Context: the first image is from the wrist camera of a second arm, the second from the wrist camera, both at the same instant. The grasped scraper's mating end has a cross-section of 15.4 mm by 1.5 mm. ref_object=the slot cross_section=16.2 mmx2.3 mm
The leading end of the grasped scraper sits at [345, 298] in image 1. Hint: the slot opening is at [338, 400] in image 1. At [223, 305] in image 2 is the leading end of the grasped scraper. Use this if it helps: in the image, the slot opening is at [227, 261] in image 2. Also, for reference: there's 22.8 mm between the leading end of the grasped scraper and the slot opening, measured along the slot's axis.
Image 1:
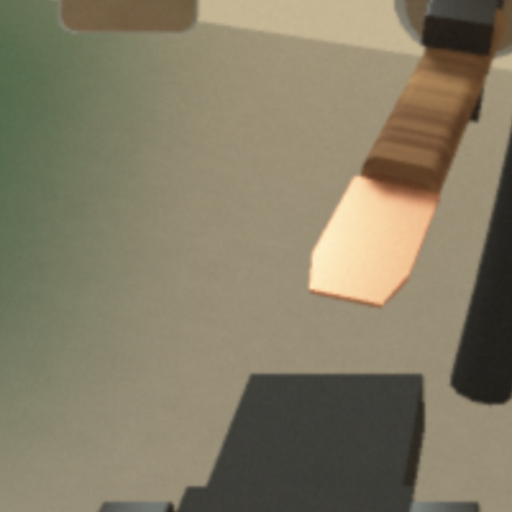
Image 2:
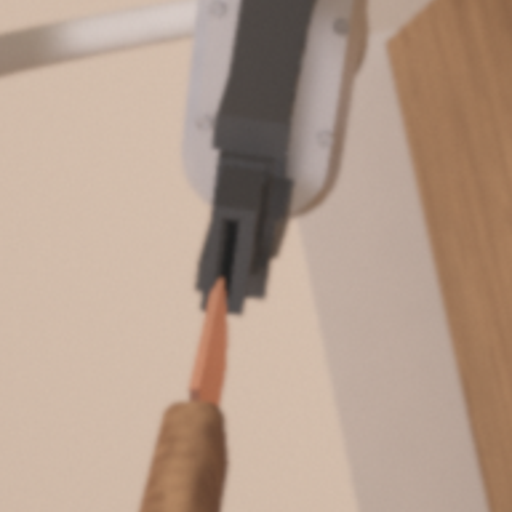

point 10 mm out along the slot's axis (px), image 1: [353, 348]
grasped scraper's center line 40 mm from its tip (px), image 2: [189, 475]
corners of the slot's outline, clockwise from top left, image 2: [226, 222], [239, 223], [228, 300], [216, 299]
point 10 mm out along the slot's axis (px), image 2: [221, 287]
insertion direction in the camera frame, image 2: [-0.06, -0.32, 0.95]
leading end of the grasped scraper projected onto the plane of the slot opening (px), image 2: [237, 245]
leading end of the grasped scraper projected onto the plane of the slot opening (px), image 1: [311, 408]

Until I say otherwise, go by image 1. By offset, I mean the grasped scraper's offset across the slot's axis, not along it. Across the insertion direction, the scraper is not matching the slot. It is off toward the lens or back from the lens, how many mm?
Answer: Back from the lens, 2.3 mm.

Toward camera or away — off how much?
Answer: 2.3 mm away from the camera.

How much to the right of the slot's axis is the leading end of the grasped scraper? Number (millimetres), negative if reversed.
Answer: -3.0

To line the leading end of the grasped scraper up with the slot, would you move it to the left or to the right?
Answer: right

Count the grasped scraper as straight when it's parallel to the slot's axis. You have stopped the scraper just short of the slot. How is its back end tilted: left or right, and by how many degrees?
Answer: Right, 6°

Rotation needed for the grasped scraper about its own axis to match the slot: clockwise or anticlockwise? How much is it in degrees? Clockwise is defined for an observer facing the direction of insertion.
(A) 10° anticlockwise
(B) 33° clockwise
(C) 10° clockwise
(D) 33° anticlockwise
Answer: C

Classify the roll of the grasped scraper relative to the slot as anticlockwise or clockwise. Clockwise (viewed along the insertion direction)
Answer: anticlockwise

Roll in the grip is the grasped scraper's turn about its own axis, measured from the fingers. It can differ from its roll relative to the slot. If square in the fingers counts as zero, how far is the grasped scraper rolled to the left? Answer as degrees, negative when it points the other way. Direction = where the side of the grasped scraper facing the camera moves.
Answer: 0
